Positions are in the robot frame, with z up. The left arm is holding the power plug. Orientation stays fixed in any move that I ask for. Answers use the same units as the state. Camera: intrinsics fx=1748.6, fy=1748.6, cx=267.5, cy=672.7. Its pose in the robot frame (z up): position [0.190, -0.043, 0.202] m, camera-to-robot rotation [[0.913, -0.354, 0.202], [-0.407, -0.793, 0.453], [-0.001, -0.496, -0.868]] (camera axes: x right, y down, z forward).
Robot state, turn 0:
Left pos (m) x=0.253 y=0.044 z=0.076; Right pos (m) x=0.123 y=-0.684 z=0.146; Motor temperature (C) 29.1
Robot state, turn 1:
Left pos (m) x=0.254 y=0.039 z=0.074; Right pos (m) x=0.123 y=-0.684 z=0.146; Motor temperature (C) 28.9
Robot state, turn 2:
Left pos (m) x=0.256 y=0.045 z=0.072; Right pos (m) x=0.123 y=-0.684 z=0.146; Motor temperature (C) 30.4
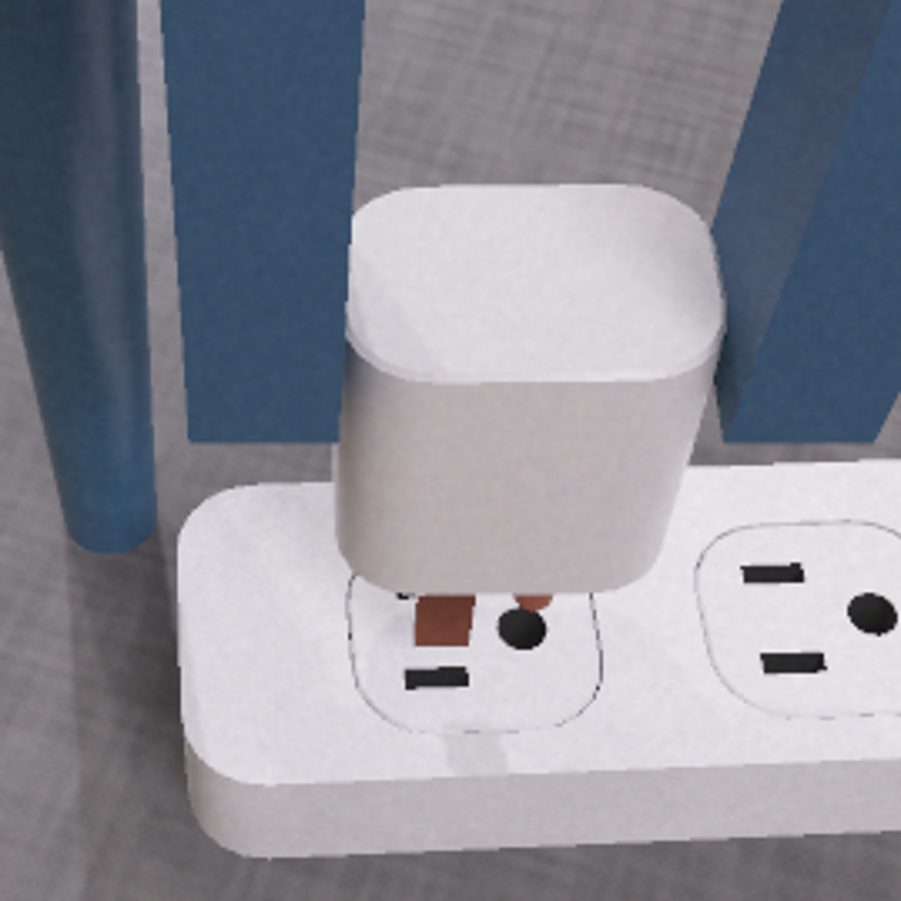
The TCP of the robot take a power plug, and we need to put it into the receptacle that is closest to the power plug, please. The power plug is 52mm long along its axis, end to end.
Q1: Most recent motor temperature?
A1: 30.4 C
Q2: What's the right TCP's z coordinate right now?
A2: 0.146
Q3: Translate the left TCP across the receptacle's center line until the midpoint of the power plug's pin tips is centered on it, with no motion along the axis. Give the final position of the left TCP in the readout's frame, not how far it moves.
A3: x=0.256 y=0.046 z=0.072
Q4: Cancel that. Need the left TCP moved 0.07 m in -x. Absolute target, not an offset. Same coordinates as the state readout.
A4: x=0.186 y=0.045 z=0.072
